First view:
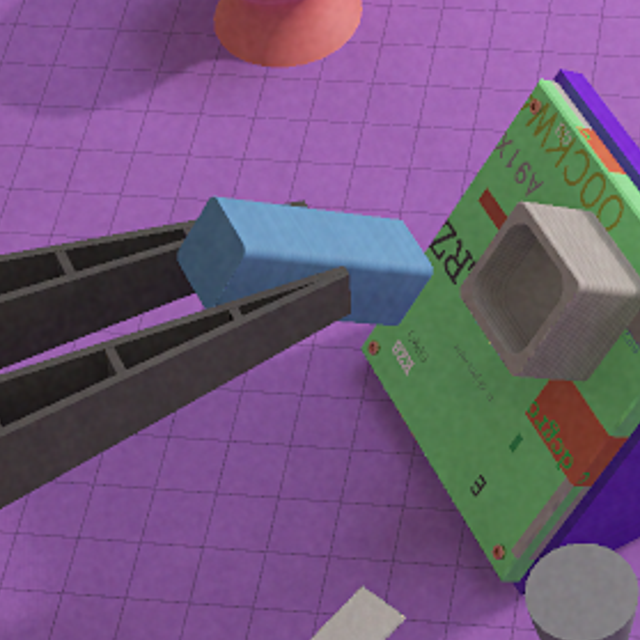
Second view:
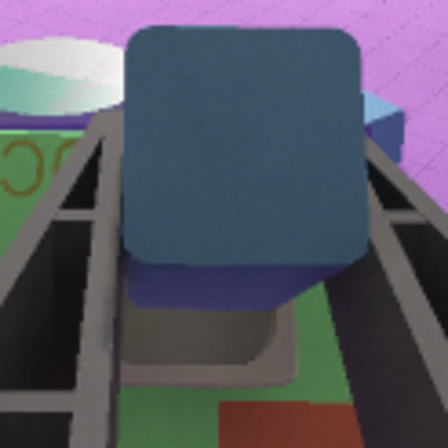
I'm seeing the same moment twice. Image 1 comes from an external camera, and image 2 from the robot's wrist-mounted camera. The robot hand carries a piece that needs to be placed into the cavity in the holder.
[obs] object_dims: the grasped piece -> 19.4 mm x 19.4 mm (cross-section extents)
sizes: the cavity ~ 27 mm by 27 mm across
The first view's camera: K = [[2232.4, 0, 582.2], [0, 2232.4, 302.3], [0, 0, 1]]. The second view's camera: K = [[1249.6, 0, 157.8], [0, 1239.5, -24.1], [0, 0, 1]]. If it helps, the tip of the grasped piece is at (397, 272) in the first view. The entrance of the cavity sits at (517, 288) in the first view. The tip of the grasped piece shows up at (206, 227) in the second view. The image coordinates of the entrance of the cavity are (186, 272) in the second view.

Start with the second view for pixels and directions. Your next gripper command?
It's lined up and straight, so push it straight in.
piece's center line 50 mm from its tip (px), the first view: (226, 255)
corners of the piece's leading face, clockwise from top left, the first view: (399, 215), (435, 270), (395, 330), (361, 275)
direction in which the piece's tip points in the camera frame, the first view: [0.71, 0.07, 0.70]
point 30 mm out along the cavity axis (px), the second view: (195, 249)
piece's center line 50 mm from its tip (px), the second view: (240, 151)
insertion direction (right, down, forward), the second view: [-0.01, 0.32, 0.95]
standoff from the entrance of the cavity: 40.8 mm
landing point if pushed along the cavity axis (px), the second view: (192, 263)
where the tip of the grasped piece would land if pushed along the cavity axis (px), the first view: (521, 287)

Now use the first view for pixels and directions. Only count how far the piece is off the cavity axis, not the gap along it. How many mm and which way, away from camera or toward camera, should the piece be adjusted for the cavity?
1.6 mm away from the camera.

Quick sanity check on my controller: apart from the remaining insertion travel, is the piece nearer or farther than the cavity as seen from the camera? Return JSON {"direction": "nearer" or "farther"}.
{"direction": "nearer"}
